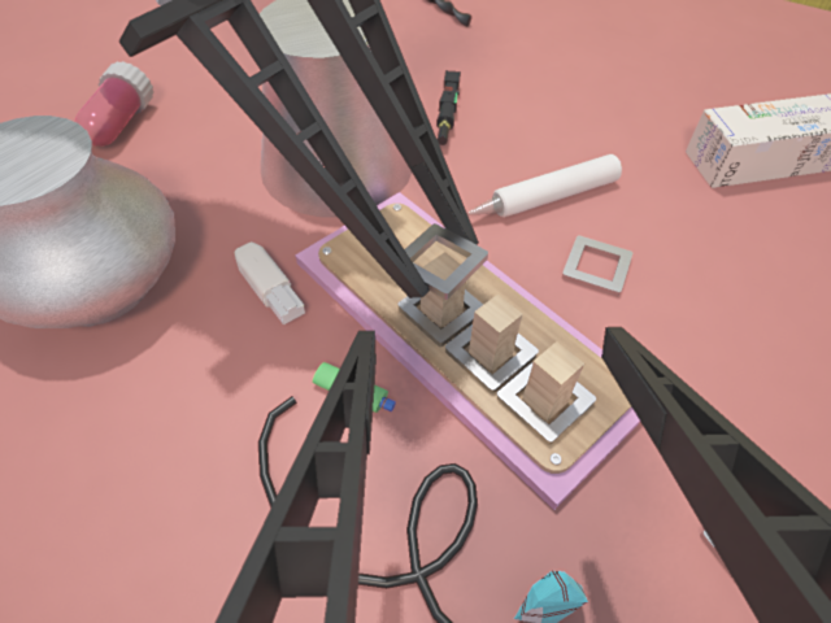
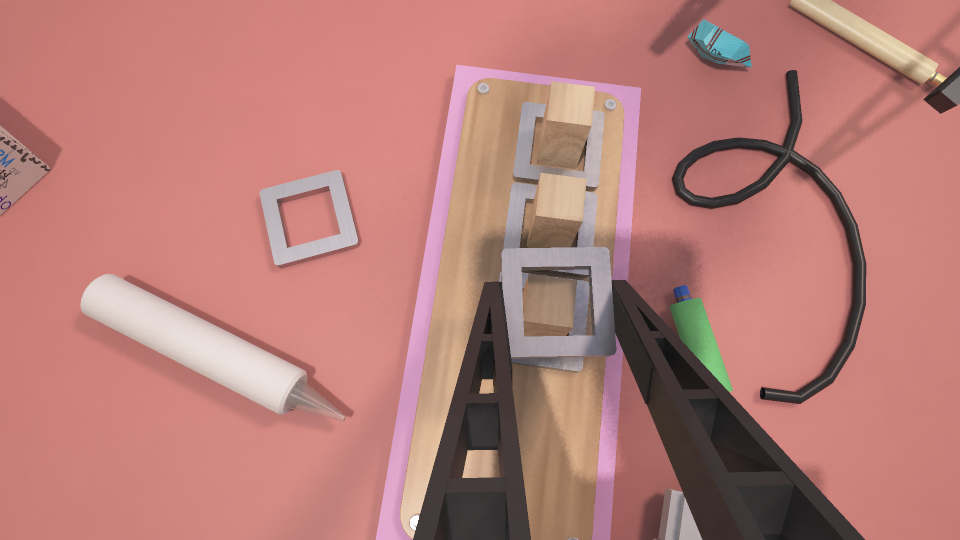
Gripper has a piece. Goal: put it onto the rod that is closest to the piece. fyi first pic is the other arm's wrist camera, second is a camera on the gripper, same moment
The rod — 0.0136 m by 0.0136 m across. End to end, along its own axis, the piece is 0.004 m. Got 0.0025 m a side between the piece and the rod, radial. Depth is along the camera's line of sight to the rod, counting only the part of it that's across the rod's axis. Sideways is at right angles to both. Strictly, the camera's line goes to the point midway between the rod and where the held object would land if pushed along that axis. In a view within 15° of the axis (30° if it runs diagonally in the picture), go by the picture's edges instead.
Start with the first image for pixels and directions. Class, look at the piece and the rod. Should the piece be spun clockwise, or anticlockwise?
clockwise
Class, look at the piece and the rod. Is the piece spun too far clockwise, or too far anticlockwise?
anticlockwise
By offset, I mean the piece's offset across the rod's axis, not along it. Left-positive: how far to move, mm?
-1.9 mm
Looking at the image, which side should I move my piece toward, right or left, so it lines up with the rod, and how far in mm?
Right, 1.9 mm
